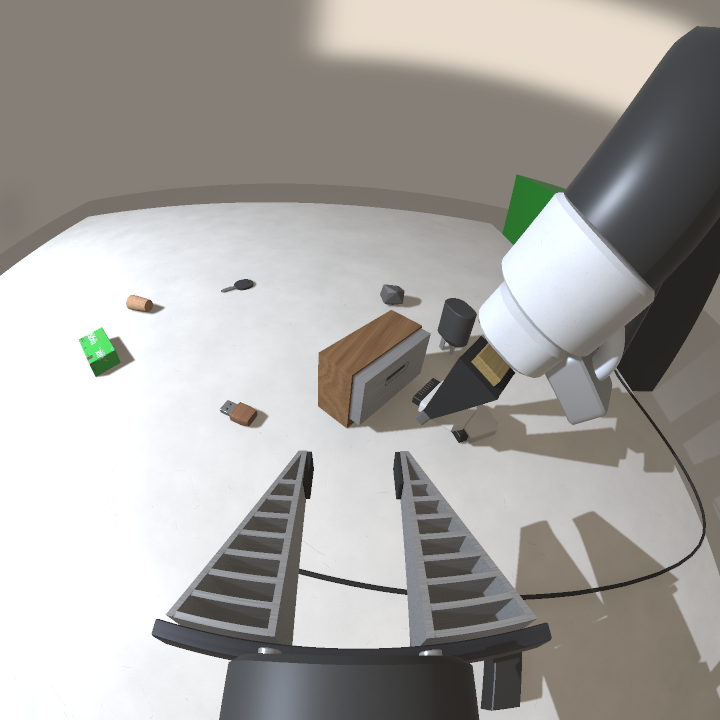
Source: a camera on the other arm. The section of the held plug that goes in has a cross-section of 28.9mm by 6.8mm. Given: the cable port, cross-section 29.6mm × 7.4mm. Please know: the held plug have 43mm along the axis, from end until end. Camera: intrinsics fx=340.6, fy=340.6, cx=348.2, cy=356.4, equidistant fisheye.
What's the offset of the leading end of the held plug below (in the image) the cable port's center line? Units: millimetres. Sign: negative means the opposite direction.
0.2

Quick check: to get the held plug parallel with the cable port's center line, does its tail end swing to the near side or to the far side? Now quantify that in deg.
0.0°
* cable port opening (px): x=397, y=373
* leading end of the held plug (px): x=422, y=389
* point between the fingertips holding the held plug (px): x=437, y=402
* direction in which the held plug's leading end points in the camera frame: [-0.74, -0.47, 0.49]
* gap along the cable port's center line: 24.8 mm
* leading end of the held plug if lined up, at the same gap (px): x=422, y=389
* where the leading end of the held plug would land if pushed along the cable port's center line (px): x=397, y=373
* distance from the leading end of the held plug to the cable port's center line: 0.2 mm
